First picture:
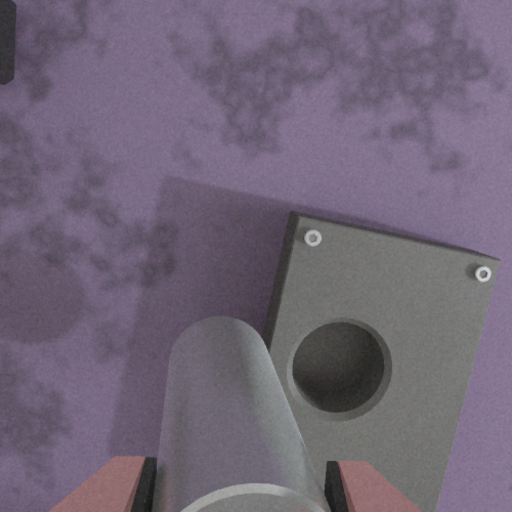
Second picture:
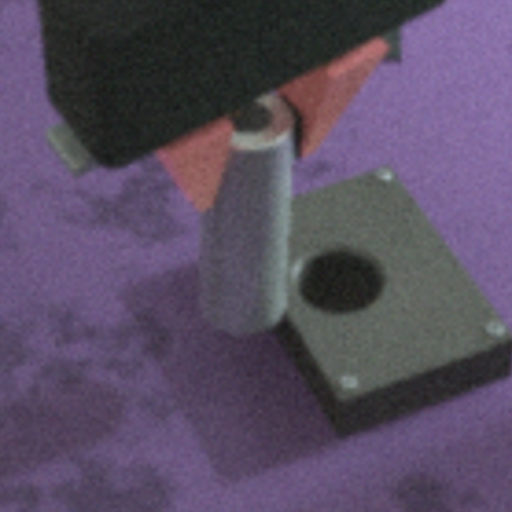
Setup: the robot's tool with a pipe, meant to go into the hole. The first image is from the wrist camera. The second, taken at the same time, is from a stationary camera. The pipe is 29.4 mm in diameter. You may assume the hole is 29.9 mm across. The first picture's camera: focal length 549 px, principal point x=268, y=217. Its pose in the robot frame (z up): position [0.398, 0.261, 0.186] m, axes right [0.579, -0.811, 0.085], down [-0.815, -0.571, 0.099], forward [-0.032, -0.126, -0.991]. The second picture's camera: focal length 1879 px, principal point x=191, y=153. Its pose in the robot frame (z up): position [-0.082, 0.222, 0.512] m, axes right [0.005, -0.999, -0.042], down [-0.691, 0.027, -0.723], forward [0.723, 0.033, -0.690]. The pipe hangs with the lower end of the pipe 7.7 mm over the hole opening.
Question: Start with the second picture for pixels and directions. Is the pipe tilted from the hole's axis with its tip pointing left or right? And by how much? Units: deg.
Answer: Left, 2°

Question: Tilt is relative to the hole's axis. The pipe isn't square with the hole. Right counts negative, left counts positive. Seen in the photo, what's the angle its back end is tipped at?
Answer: -2°

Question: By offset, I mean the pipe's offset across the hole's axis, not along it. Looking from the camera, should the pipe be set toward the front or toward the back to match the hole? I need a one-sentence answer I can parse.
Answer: It should be set toward the back.

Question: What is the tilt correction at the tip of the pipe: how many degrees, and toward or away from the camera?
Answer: 2° away from the camera

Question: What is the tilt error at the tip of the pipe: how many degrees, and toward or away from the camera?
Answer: 2° toward the camera
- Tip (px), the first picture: x=219, y=364
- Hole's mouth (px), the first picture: x=339, y=370
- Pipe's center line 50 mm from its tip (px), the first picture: x=231, y=454
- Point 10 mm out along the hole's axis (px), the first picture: x=347, y=382
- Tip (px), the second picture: x=241, y=302
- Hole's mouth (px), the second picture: x=338, y=278
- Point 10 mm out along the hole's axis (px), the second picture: x=338, y=259
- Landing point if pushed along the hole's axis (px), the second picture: x=242, y=317
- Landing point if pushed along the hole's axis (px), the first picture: x=219, y=355
